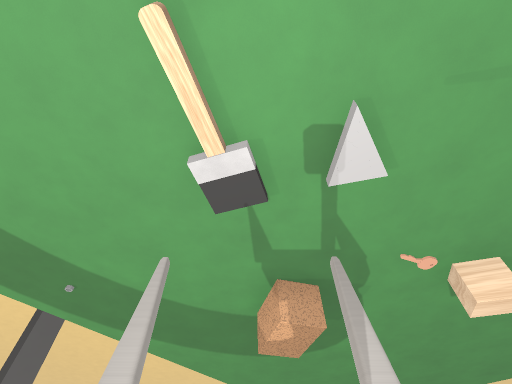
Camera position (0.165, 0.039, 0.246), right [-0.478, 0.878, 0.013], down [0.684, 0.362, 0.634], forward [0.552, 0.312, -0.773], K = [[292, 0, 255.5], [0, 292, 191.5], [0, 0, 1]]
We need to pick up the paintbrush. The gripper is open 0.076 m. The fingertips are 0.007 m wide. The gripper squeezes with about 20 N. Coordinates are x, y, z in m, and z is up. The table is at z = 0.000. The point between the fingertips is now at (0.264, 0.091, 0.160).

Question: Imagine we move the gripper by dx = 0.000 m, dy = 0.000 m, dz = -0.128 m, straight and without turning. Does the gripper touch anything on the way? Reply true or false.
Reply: false

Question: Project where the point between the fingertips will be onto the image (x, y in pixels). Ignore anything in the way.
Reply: (250, 131)

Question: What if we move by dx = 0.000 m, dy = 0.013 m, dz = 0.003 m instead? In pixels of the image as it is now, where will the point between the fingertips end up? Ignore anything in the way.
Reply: (273, 272)

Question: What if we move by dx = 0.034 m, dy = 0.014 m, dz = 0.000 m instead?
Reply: (244, 302)
